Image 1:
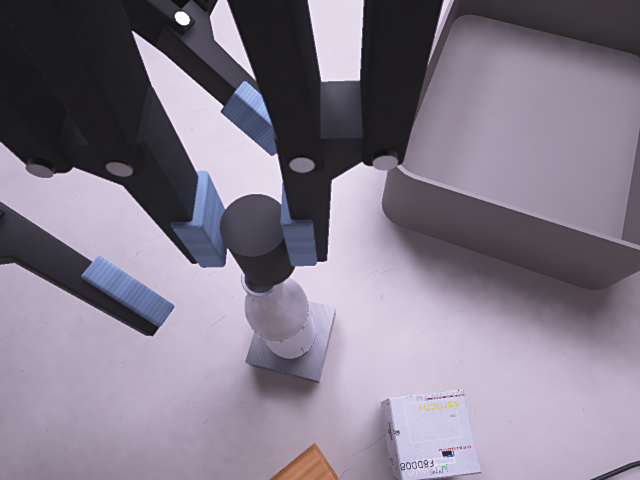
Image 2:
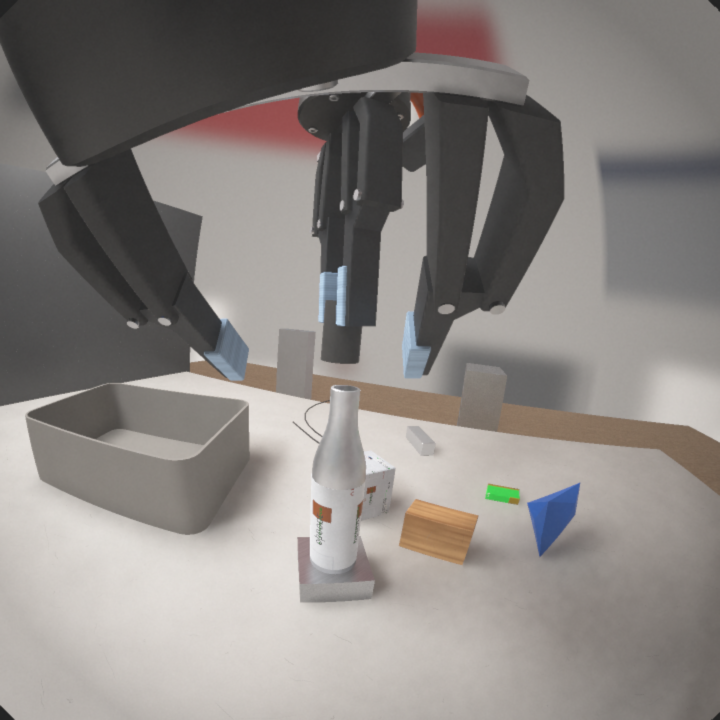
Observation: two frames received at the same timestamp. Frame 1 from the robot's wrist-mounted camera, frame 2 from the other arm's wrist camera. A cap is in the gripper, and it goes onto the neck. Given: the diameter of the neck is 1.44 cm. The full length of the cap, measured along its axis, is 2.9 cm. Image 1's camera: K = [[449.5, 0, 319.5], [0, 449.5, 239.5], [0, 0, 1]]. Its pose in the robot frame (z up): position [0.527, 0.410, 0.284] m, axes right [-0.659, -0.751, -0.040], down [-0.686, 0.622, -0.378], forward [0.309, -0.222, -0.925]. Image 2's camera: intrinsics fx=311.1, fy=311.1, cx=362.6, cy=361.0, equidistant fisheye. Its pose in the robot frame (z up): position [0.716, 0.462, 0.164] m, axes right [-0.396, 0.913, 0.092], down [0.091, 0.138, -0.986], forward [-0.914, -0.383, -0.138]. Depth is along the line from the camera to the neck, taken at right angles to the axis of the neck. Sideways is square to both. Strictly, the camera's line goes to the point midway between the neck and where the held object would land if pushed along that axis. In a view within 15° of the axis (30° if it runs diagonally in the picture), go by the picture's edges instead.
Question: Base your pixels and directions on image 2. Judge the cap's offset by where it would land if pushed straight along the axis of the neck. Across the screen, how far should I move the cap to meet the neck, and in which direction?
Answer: 3.9 mm to the right

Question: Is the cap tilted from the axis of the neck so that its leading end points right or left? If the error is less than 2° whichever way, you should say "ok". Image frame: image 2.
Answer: ok

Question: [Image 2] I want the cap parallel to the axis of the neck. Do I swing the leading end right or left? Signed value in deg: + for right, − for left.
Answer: 0

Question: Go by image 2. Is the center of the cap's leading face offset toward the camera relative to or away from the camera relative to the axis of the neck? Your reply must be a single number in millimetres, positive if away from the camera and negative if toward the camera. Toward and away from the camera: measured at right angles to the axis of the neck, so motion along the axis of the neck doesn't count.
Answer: 3.5

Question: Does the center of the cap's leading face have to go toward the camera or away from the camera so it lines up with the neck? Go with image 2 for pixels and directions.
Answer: toward
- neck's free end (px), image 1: [260, 277]
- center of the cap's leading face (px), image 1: [268, 259]
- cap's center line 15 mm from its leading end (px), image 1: [261, 242]
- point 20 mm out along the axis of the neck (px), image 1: [250, 258]
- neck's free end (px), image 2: [345, 388]
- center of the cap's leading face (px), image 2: [339, 360]
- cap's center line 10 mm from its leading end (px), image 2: [341, 340]
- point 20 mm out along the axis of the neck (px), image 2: [349, 347]
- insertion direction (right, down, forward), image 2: [-0.09, 0.99, 0.14]
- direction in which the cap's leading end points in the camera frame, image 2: [-0.09, 0.99, 0.14]
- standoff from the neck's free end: 12.6 mm
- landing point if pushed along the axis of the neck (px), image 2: [337, 385]
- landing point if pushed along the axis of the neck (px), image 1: [273, 271]
